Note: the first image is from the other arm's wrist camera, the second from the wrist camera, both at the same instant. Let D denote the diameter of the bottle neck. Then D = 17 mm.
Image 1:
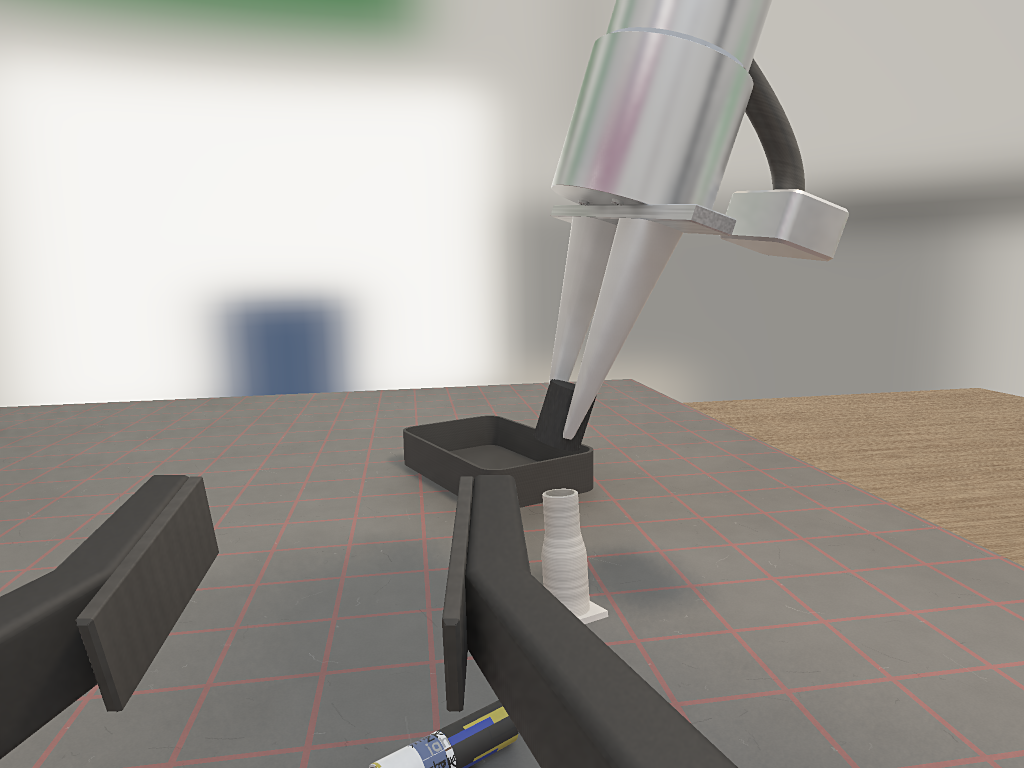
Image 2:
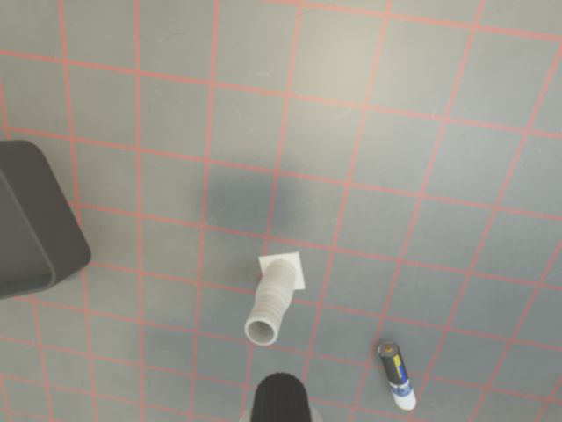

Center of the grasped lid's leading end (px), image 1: (556, 442)
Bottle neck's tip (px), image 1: (560, 492)
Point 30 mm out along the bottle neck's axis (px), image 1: (556, 430)
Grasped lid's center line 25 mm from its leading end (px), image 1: (572, 389)
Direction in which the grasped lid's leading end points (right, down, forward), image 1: [-0.29, 0.95, 0.15]
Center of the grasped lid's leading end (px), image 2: (280, 398)
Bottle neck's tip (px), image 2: (260, 332)
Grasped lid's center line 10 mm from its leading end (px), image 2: (280, 417)
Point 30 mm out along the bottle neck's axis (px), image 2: (241, 387)
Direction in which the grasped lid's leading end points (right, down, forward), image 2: [0.00, 0.00, 1.00]
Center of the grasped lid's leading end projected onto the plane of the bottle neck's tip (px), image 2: (291, 346)
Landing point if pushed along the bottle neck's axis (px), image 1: (560, 501)

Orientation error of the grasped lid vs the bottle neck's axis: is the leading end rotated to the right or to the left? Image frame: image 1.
Left

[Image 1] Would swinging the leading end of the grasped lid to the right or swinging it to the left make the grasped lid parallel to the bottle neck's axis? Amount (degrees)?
Right, 21 deg

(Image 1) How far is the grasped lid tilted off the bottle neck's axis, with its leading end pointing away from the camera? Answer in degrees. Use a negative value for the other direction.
4

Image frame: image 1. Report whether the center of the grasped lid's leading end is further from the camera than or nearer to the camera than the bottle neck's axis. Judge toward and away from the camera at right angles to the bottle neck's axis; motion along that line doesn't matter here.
Nearer

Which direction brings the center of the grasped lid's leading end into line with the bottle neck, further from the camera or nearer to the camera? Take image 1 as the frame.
Further

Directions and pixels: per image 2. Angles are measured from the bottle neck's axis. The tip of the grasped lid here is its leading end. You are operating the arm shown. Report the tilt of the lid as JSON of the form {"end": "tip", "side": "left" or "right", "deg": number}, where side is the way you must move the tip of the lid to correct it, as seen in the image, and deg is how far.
{"end": "tip", "side": "right", "deg": 6}

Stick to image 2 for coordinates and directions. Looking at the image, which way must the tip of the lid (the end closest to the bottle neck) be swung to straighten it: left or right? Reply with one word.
right
